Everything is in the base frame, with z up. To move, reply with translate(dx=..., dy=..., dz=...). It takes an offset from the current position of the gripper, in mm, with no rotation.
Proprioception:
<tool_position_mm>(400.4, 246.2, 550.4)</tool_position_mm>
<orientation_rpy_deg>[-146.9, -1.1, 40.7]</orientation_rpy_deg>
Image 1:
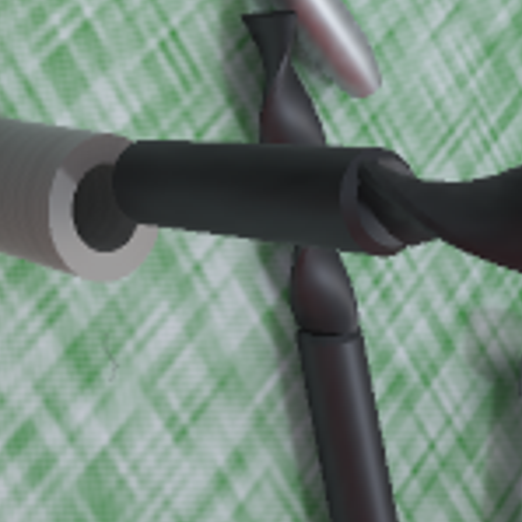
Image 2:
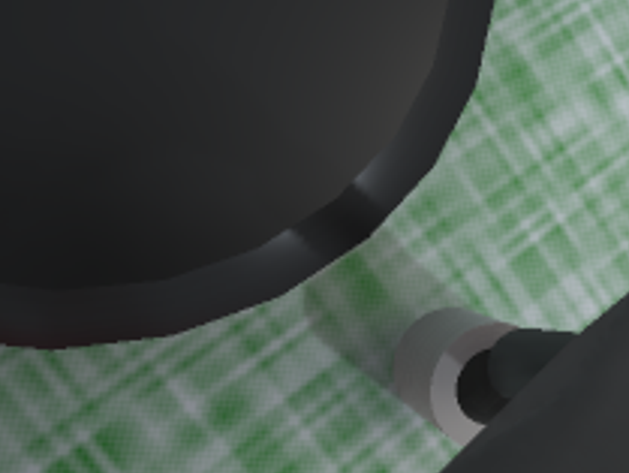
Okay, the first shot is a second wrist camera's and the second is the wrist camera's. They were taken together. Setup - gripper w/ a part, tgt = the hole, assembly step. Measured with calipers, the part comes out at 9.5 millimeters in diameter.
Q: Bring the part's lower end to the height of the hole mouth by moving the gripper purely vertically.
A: translate(dx=0.0, dy=0.0, dz=-2.9)
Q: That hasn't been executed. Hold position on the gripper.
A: translate(dx=0.0, dy=0.0, dz=0.0)
